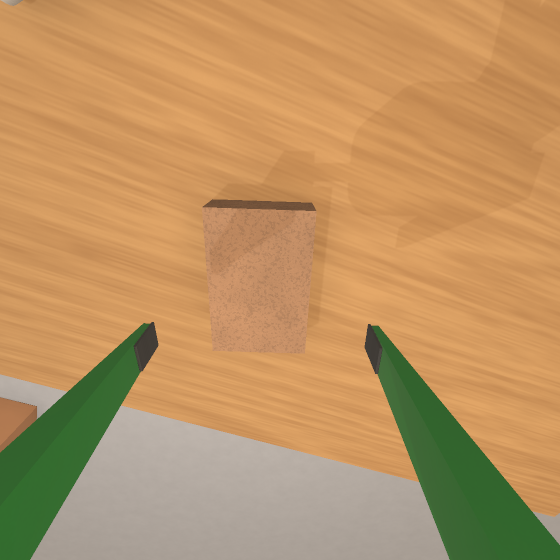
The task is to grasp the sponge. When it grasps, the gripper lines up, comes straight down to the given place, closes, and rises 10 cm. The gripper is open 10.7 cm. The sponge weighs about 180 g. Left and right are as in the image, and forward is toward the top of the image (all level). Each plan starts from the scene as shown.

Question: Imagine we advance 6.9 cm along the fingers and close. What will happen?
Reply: It's held firmly, and lifts cleanly.

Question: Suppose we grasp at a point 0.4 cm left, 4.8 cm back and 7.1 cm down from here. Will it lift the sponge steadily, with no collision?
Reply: Yes

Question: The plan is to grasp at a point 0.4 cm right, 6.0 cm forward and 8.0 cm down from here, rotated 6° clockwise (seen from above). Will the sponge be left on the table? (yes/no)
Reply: yes

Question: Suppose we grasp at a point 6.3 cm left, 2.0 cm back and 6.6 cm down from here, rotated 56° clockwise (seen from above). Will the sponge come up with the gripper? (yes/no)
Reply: no

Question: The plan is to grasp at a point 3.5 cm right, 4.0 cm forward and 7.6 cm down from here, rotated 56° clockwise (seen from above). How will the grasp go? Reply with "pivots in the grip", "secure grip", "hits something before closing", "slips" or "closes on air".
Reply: slips

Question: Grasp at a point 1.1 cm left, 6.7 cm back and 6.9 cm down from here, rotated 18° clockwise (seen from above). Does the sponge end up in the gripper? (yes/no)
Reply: no

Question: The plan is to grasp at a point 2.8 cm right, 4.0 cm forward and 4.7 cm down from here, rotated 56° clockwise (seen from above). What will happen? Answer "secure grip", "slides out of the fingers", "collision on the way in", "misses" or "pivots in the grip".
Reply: misses

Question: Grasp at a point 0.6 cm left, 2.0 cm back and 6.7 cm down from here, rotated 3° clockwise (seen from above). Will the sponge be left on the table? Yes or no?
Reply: No

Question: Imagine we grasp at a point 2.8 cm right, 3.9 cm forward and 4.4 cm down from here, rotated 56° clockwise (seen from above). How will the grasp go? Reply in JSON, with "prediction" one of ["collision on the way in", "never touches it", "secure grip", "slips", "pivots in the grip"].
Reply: {"prediction": "never touches it"}

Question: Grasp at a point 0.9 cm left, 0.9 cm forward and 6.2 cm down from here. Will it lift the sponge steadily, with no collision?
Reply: Yes.

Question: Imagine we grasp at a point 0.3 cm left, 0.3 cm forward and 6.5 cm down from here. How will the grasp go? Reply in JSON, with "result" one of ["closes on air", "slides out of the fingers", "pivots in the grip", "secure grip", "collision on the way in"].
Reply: {"result": "secure grip"}

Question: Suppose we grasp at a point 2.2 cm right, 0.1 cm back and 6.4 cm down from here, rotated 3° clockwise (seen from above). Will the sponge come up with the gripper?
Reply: No

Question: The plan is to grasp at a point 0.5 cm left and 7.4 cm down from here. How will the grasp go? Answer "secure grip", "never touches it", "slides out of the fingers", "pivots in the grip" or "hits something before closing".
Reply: secure grip

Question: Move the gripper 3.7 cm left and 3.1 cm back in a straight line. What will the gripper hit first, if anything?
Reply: Nothing

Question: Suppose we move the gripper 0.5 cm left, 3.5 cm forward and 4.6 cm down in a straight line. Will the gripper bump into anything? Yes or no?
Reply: No
